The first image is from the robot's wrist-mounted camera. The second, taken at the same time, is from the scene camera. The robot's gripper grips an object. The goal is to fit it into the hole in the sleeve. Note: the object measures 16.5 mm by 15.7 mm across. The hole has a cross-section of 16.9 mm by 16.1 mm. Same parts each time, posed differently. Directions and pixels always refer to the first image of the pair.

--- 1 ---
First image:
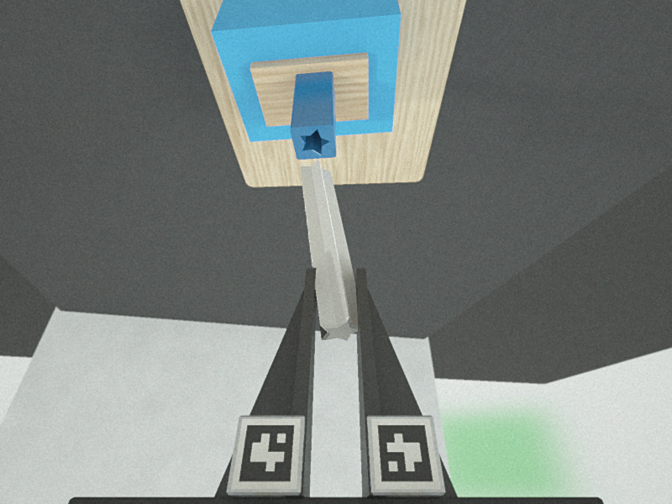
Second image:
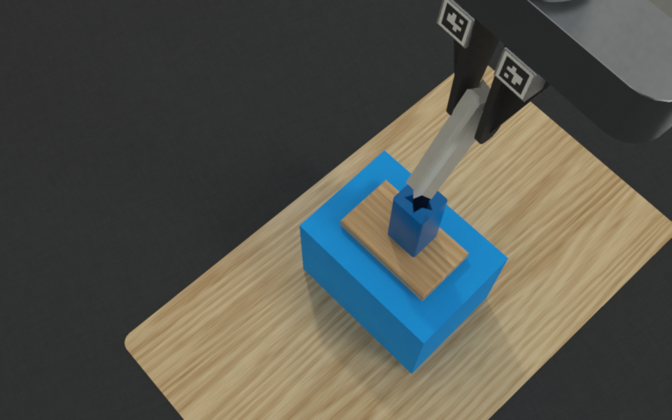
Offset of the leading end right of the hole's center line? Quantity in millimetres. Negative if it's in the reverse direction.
0.7
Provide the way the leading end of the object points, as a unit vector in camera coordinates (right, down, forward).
[-0.14, -0.74, 0.66]
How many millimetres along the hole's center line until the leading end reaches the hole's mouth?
19.5 mm

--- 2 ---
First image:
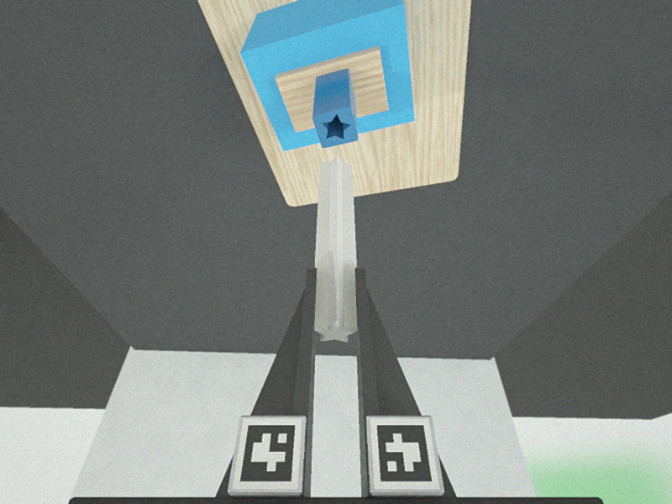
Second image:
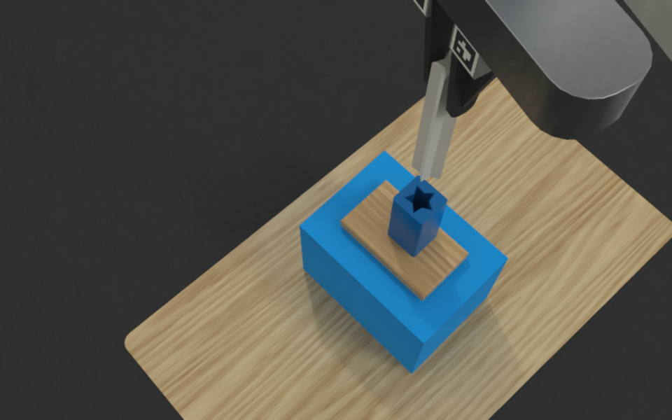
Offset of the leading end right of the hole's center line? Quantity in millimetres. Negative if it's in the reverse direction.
0.0
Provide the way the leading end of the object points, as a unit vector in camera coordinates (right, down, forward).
[0.00, -0.77, 0.64]
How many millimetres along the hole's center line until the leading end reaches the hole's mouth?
36.8 mm

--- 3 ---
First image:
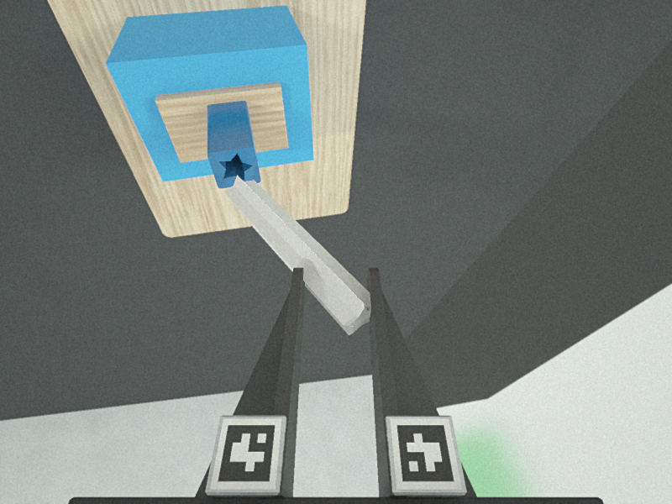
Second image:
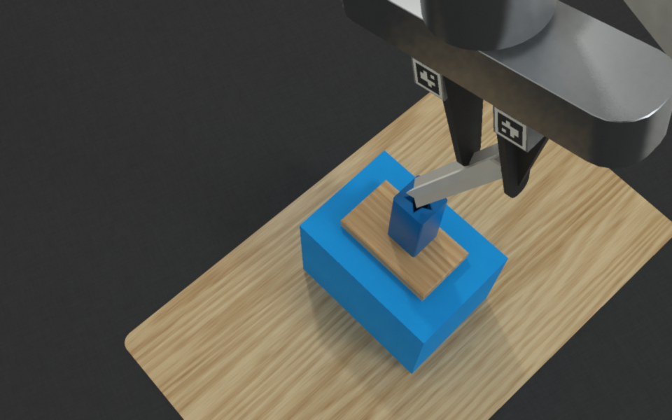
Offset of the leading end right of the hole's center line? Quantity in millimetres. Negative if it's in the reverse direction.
0.9
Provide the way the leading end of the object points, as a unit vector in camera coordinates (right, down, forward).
[-0.61, -0.58, 0.53]
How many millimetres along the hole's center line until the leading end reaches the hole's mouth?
13.1 mm
